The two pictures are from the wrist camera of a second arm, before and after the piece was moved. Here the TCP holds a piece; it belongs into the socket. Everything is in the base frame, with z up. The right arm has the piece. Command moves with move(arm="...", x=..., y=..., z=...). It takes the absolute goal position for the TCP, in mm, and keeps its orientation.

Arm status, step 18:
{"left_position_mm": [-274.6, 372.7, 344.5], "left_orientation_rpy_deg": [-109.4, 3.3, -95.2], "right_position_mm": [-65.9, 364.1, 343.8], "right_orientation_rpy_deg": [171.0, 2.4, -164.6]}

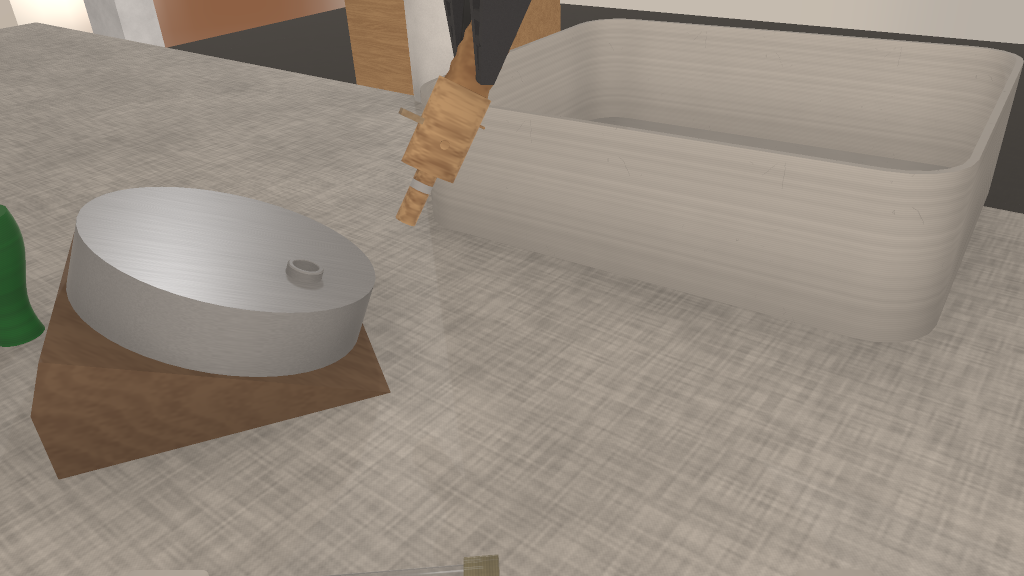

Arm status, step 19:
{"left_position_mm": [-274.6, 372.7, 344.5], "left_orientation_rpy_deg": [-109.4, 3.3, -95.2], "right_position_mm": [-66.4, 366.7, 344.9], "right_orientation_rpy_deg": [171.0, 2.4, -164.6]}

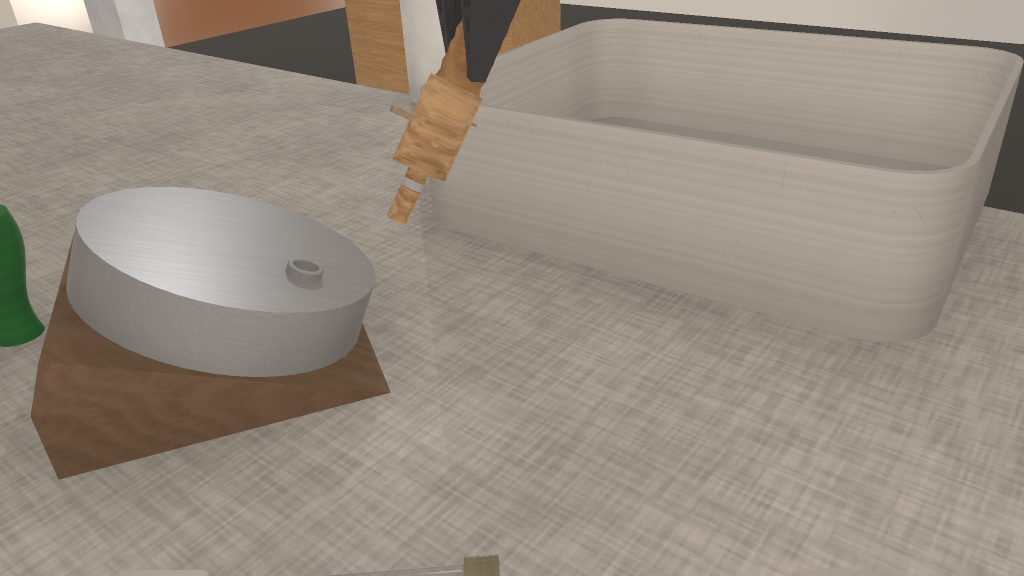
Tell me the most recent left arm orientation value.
[-109.4, 3.3, -95.2]
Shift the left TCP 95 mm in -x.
move(arm="left", x=-369.6, y=372.7, z=344.5)
